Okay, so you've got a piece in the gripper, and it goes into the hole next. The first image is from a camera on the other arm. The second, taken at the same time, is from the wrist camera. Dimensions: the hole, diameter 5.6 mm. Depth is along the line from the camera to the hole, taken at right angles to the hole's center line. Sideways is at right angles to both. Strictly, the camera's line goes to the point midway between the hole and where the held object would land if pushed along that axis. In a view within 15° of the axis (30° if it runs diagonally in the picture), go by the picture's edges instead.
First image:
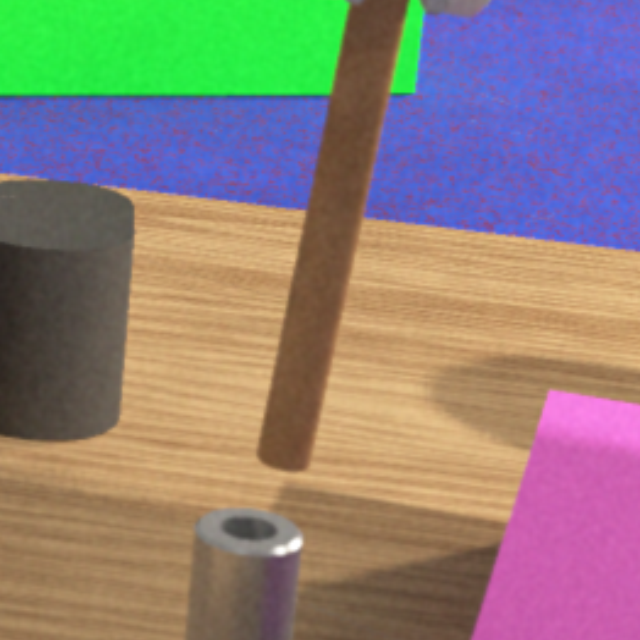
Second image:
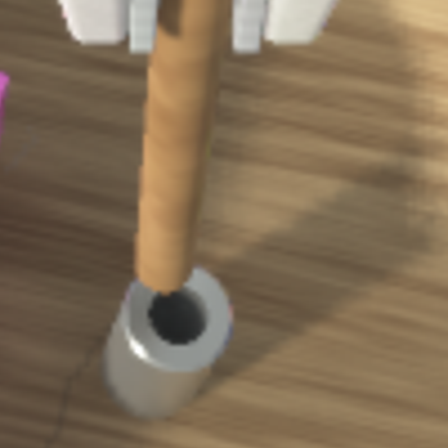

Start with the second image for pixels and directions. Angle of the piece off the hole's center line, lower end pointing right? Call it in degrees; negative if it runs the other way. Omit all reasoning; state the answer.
7

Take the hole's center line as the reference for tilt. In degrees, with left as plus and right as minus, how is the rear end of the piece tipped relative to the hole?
+7°

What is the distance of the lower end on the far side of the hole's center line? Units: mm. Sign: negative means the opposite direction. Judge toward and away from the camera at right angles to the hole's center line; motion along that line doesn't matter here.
1.1

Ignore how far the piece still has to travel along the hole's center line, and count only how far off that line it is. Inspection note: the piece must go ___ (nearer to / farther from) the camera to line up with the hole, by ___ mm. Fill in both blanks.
Nearer to, 1.1 mm

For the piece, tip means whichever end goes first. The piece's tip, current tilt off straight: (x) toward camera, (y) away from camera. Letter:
x
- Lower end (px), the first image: (283, 458)
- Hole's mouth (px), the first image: (248, 528)
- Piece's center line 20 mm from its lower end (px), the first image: (323, 265)
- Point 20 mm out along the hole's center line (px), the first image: (268, 331)
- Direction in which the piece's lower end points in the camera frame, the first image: [-0.15, 0.93, 0.34]
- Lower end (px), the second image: (164, 264)
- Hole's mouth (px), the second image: (178, 315)
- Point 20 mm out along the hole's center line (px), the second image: (210, 254)
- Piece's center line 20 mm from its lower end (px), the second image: (174, 170)
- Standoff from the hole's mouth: 8.3 mm
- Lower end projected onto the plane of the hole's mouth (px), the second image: (153, 289)
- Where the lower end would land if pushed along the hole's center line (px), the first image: (275, 540)

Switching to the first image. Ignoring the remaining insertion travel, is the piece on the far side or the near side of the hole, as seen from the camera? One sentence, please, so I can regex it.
It is on the near side.

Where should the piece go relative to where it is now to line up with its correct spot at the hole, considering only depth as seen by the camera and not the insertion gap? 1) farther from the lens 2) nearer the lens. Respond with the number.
1

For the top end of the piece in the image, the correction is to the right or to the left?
left

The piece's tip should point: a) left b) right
b
